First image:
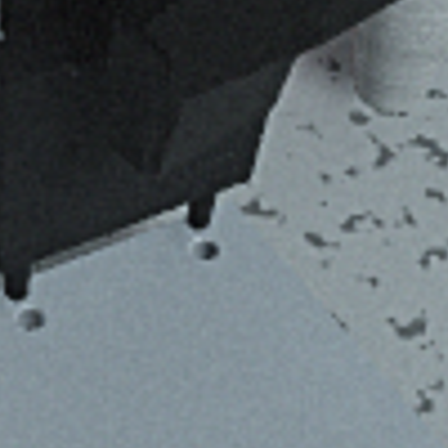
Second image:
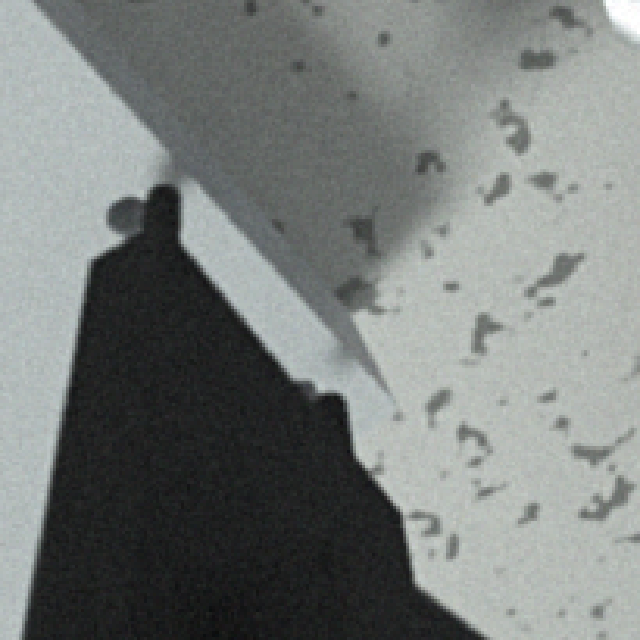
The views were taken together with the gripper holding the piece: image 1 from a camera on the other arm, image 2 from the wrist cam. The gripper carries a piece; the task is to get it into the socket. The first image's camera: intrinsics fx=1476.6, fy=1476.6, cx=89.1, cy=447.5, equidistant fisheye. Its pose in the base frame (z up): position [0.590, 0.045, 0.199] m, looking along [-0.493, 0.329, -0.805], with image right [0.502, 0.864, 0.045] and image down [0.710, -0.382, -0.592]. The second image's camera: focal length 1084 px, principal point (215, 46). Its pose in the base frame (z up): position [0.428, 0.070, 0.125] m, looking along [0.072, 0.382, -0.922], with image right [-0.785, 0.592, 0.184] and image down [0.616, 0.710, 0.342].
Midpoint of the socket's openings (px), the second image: (220, 310)
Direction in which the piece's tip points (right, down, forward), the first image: [-0.07, 0.43, 0.90]
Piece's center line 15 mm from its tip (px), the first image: (116, 204)
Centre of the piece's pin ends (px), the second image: (250, 304)

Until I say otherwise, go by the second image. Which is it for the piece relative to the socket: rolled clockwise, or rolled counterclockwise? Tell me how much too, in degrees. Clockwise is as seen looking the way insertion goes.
3° clockwise

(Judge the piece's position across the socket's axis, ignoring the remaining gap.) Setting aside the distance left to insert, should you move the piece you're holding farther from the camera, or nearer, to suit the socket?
Farther

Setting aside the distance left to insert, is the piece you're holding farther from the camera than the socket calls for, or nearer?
Nearer
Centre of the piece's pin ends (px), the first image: (108, 256)

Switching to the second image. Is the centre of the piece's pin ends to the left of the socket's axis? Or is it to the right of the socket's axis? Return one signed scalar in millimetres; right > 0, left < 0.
3
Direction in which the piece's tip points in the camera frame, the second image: [0.00, -0.39, 0.92]
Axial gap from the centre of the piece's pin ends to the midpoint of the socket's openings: 3 mm
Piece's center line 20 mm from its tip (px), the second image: (256, 433)
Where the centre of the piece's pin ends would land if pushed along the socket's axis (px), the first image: (107, 267)
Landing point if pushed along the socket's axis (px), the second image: (245, 291)
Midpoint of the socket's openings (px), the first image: (119, 281)
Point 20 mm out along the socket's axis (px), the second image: (259, 427)
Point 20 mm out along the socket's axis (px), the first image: (127, 193)

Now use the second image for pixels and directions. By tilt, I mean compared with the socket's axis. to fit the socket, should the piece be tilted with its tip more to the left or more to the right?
left

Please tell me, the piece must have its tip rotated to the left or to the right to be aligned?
To the left.
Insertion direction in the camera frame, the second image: [-0.18, -0.34, 0.92]

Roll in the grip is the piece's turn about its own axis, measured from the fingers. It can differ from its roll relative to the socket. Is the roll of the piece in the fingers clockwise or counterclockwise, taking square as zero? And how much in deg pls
12° clockwise

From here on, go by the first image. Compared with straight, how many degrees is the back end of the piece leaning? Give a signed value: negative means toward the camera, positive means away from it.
-11°

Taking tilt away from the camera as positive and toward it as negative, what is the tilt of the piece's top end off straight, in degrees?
-11°
